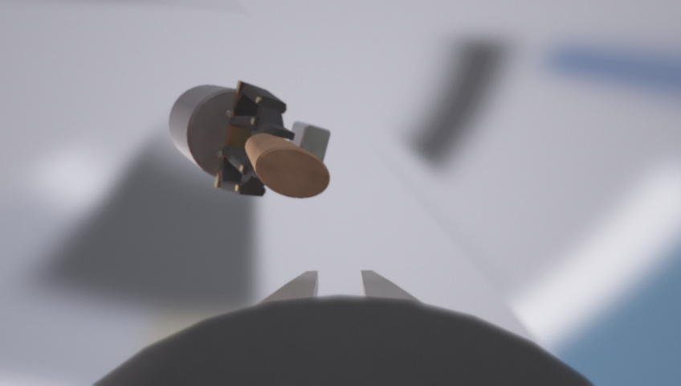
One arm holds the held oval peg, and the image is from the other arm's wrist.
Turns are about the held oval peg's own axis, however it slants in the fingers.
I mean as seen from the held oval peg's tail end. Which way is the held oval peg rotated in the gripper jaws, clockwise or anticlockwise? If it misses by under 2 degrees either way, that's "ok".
anticlockwise
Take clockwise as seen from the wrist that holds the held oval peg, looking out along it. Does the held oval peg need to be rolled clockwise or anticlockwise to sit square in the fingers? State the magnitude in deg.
clockwise, 3.3 degrees
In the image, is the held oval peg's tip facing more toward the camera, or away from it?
toward
